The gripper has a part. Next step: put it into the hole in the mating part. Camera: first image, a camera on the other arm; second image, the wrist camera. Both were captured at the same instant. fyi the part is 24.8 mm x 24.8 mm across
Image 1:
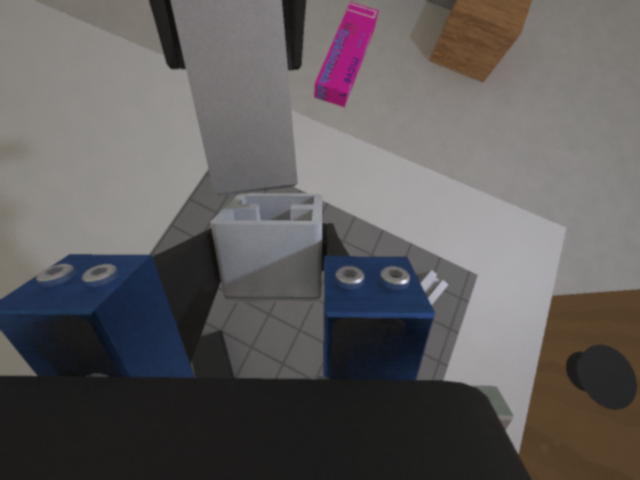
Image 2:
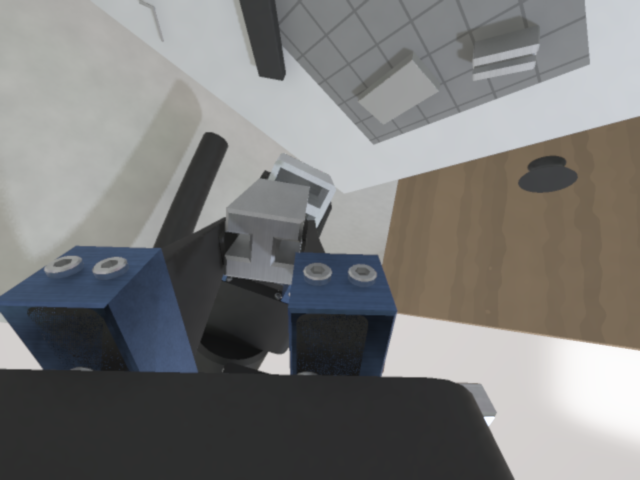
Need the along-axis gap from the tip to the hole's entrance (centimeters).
0.9 cm
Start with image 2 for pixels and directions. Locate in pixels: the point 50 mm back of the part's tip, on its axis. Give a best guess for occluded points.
[263, 247]
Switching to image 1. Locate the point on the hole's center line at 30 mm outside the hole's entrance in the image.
[267, 115]
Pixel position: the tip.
[255, 183]
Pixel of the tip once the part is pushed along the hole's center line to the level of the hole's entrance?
[257, 208]
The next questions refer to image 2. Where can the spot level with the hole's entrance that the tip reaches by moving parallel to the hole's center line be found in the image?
[283, 201]
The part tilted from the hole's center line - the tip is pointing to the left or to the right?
Right
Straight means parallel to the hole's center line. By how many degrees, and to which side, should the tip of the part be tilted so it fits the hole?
3.2° to the left
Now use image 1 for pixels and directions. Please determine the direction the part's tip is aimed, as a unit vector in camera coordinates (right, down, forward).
[0.05, 0.90, 0.43]
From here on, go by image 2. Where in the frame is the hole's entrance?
[294, 202]
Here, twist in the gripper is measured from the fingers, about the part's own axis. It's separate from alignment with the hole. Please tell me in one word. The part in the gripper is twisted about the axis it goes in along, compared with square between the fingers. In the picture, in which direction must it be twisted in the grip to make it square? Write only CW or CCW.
CCW
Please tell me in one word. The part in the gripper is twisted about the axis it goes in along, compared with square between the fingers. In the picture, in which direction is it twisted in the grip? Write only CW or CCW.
CW
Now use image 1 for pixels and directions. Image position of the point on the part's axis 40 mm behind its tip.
[232, 40]
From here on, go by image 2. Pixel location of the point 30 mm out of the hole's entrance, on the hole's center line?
[291, 222]
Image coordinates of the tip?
[282, 206]
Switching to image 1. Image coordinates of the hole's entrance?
[274, 206]
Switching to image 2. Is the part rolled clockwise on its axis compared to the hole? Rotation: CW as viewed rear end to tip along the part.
No
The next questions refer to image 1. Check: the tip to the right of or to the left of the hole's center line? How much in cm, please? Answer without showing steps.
Left, 0.6 cm
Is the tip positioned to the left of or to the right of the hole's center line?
Left
